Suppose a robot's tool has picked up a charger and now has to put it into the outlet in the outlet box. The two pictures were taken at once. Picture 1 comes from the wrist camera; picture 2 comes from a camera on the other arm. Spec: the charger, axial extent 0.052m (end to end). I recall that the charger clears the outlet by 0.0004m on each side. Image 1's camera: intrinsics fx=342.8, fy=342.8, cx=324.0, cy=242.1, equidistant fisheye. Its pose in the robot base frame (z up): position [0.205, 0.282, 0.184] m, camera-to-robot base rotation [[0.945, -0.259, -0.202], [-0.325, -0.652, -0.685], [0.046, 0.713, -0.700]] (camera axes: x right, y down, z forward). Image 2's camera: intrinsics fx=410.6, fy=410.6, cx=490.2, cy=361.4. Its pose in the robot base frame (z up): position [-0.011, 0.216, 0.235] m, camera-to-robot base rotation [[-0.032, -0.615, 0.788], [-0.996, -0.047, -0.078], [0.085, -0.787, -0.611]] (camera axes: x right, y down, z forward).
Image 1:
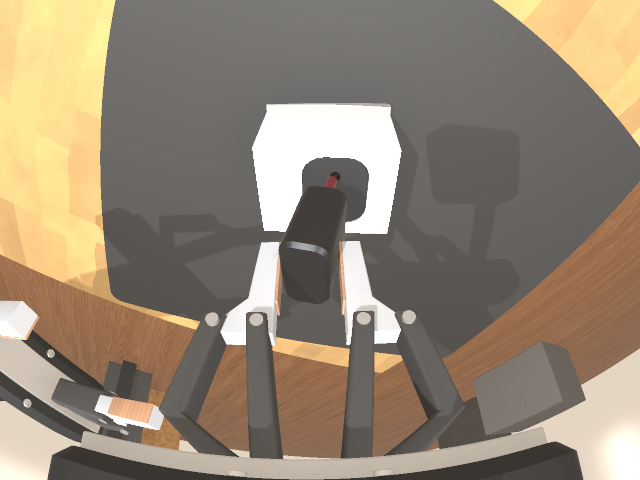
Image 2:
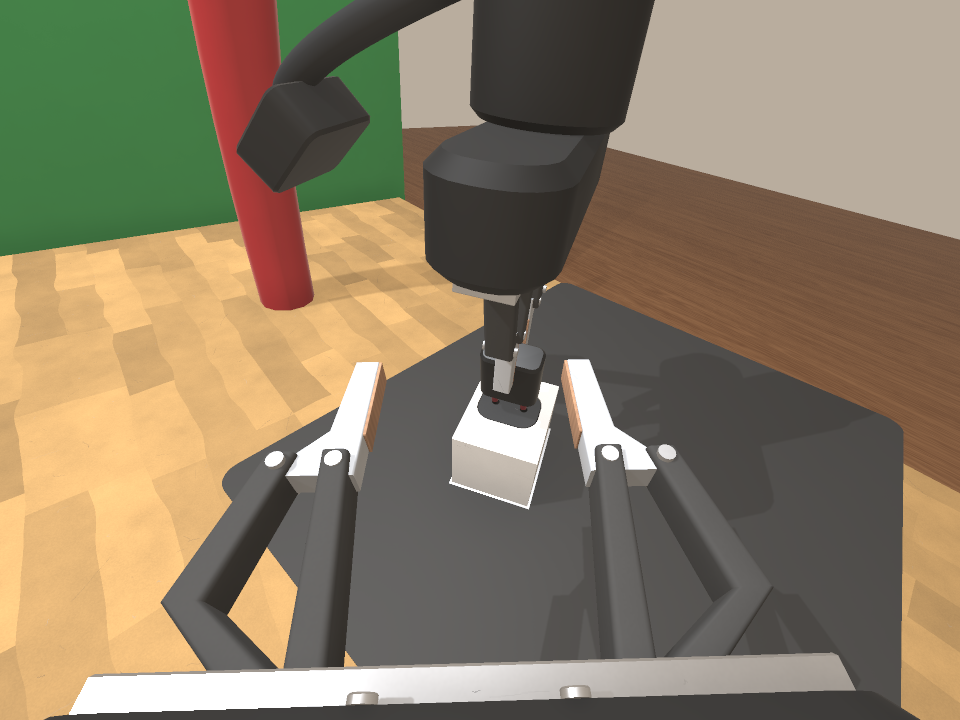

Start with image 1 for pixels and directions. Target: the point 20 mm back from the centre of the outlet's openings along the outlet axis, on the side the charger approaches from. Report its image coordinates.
(334, 219)
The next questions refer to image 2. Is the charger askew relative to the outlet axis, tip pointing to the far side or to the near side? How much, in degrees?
Far side, 10.8°
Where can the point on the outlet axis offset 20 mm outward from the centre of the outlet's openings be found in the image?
(512, 383)
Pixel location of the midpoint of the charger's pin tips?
(508, 403)
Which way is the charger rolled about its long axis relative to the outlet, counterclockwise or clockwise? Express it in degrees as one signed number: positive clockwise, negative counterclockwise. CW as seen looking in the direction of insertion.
-0.1
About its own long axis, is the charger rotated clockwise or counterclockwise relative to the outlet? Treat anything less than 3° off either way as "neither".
neither
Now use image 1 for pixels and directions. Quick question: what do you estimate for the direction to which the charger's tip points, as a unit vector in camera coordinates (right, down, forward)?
[0.22, -0.70, 0.68]
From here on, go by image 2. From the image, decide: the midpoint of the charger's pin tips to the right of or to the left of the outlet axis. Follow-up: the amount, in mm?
Left, 0.6 mm
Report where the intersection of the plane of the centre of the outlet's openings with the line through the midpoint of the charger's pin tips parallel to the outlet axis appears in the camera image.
(508, 406)
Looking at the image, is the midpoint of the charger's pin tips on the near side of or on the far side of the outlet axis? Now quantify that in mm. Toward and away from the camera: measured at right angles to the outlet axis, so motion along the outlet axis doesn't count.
Near side, 1.1 mm
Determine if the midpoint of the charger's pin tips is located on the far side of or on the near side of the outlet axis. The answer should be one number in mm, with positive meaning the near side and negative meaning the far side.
+1.1
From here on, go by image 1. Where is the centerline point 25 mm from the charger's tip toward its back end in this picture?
(320, 229)
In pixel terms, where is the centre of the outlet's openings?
(334, 192)
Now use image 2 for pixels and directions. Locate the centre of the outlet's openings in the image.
(509, 405)
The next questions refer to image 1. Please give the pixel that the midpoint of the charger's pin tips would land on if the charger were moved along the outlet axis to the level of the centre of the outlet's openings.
(332, 191)
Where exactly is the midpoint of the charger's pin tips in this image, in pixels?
(332, 195)
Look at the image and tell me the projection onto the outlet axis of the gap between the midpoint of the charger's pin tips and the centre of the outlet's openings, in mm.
2.9 mm
